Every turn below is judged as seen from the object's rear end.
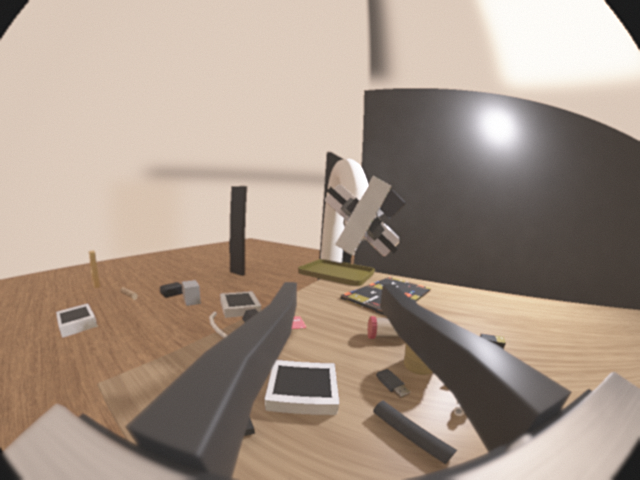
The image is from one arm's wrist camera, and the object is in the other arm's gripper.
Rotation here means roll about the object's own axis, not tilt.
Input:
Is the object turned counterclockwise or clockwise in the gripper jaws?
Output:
Clockwise
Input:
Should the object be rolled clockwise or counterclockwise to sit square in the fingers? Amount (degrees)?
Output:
Counterclockwise, 13 degrees
